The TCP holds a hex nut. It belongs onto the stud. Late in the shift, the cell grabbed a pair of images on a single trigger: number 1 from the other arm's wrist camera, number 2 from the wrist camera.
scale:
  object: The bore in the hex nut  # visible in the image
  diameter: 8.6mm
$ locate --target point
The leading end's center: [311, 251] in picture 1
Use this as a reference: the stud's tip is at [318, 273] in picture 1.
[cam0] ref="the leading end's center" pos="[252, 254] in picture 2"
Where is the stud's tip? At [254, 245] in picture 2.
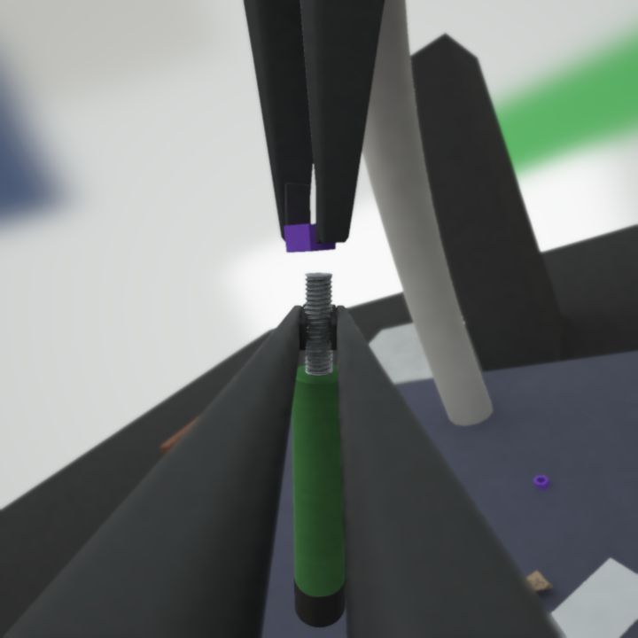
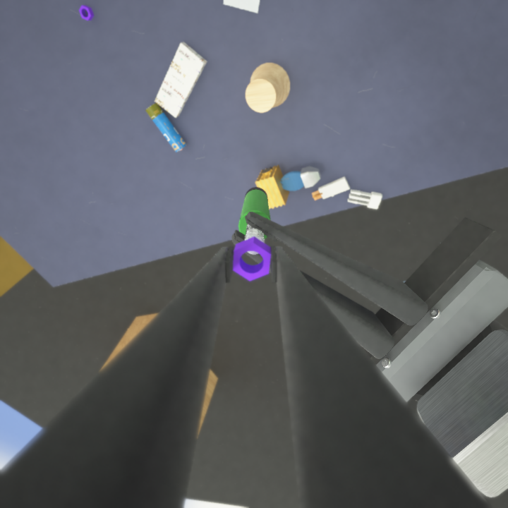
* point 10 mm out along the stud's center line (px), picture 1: [318, 235]
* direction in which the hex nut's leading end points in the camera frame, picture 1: [0.06, 0.98, 0.17]
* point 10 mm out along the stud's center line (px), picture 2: [253, 254]
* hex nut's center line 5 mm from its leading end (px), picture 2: [251, 260]
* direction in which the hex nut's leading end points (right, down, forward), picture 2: [0.03, -0.36, 0.93]
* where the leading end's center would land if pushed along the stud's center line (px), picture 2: [252, 249]
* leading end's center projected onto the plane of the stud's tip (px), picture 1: [312, 273]

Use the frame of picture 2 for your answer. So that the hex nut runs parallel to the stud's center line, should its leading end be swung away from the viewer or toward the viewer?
away

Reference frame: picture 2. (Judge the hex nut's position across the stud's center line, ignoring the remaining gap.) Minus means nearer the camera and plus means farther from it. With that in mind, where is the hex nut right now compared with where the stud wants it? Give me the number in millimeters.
+2 mm

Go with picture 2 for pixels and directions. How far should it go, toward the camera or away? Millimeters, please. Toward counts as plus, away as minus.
+2 mm

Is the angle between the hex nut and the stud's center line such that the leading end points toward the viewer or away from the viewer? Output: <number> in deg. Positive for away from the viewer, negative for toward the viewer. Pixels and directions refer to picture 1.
0
